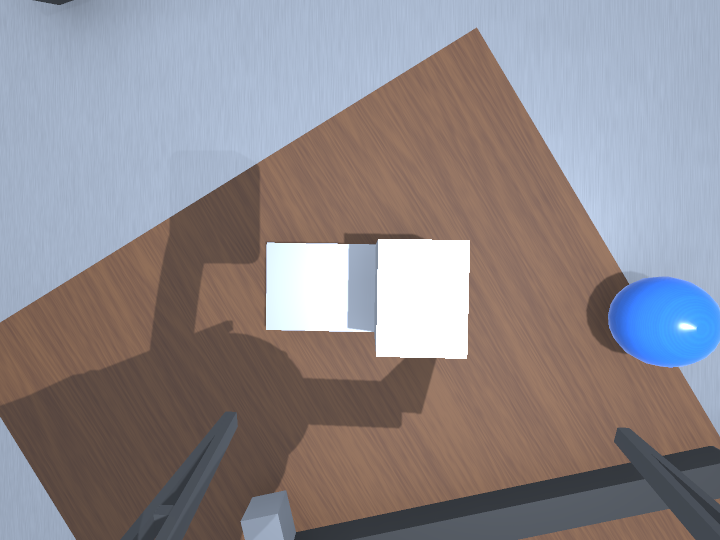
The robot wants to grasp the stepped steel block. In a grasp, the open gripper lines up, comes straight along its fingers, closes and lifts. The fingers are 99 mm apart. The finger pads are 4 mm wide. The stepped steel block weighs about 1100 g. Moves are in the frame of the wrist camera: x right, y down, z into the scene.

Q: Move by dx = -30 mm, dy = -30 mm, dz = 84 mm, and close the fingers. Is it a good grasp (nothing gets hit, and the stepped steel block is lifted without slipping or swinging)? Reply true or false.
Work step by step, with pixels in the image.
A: Open fingertips: [231, 288] and [434, 295]
Their height above the table: 34 mm
Way in: a finger hits the stepped steel block at [445, 326].
Answer: false
